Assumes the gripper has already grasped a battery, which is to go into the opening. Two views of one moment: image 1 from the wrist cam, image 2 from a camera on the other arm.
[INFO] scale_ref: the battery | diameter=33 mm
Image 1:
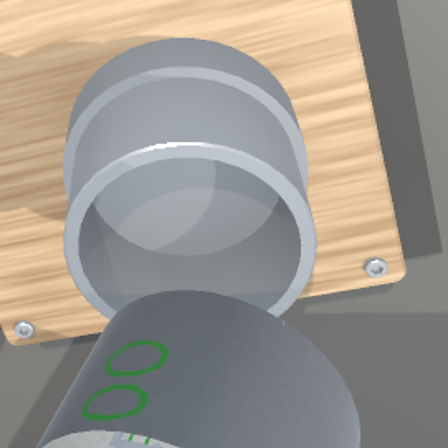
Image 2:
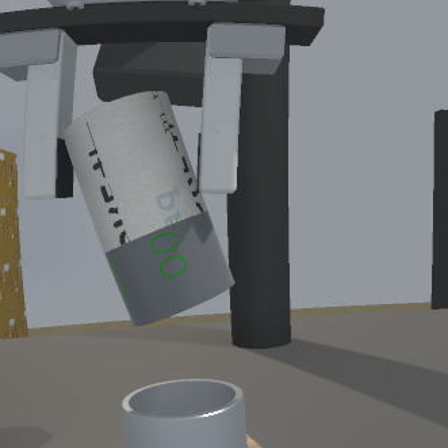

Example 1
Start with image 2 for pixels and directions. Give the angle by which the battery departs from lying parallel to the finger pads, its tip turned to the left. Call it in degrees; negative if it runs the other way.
-21
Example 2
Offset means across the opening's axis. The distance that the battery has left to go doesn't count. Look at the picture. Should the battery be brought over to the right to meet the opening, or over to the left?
left
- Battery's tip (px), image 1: (220, 399)
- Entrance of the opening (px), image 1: (187, 250)
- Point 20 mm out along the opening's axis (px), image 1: (193, 346)
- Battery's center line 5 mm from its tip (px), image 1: (209, 429)
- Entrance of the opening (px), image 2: (182, 396)
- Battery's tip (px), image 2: (184, 304)
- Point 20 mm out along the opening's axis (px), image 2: (176, 333)
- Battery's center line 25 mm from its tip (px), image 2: (153, 226)
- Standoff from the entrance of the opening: 29 mm
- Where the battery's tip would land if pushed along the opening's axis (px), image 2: (191, 396)
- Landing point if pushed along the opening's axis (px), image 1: (206, 252)
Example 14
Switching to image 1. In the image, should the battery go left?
Yes
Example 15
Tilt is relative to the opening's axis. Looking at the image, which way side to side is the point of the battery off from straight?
Right
